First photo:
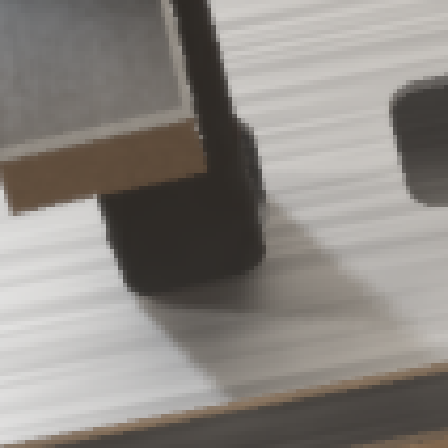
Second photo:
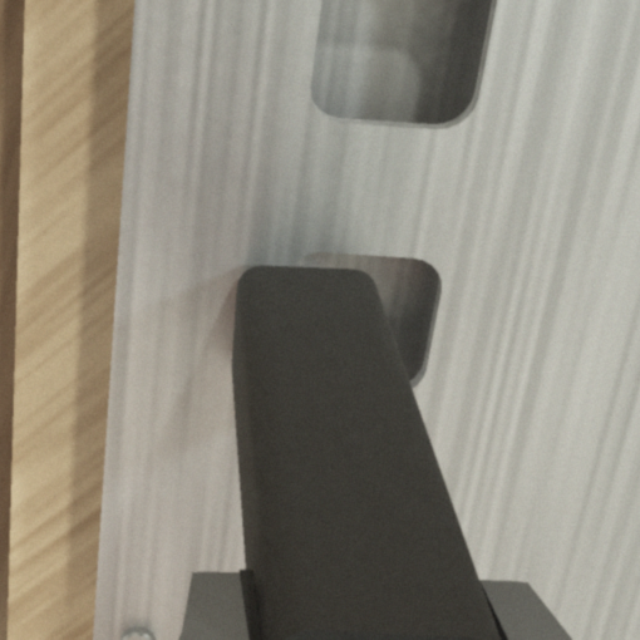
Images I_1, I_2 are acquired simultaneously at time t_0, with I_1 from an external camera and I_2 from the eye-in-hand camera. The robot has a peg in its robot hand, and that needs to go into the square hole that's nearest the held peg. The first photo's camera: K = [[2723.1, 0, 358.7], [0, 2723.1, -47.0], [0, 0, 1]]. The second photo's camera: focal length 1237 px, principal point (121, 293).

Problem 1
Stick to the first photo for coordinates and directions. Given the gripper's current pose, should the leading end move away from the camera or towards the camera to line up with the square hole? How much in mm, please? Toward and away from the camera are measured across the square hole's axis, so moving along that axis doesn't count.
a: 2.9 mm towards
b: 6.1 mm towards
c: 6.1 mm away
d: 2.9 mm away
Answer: c
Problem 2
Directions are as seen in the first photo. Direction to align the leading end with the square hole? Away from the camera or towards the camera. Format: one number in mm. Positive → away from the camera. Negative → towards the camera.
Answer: 6.1
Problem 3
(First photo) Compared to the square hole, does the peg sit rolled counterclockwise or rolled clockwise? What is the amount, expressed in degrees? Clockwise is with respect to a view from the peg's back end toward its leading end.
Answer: Counterclockwise, 2.2°
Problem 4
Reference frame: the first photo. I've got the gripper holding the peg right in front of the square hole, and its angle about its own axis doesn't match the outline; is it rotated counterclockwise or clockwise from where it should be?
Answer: It's rotated 2.2° counterclockwise from where it should be.
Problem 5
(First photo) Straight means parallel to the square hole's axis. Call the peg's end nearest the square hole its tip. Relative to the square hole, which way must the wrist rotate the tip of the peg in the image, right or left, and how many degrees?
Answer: Left, 1.7 degrees
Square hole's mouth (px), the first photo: (182, 188)
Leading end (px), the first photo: (186, 223)
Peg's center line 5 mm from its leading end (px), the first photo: (178, 196)
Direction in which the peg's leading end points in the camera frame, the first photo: [0.10, 0.63, 0.77]
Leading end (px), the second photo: (302, 330)
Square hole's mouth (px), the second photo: (357, 325)
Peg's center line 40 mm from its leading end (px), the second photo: (347, 556)
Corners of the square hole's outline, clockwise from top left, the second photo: (289, 249), (447, 260), (421, 397), (271, 387)
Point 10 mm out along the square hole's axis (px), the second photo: (371, 370)
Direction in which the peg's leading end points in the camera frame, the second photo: [0.05, -0.40, 0.91]
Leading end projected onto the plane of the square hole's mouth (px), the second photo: (300, 321)
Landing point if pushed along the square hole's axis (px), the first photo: (188, 236)
